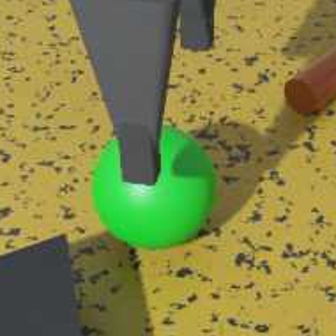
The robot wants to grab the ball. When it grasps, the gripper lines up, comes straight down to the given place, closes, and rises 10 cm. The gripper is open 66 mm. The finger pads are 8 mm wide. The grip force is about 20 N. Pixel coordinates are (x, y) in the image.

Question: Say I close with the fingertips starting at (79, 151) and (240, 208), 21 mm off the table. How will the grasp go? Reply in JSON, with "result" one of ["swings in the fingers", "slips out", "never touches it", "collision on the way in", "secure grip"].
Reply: {"result": "secure grip"}
